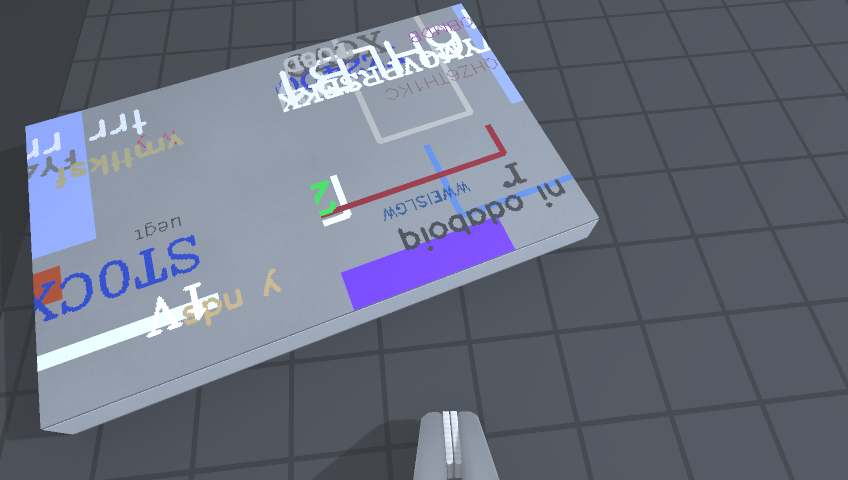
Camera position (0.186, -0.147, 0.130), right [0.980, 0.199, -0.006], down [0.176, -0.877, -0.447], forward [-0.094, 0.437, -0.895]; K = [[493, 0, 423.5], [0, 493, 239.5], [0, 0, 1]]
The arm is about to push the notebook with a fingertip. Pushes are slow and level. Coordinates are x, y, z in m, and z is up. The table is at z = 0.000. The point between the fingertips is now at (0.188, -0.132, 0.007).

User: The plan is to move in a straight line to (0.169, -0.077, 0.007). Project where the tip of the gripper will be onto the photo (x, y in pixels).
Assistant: (418, 207)

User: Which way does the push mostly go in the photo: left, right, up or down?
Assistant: up

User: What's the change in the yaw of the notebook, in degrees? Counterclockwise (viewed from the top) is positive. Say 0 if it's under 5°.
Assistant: 14

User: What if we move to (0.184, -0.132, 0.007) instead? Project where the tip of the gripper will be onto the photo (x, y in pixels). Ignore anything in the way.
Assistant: (430, 414)

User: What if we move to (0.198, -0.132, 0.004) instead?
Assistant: (489, 428)
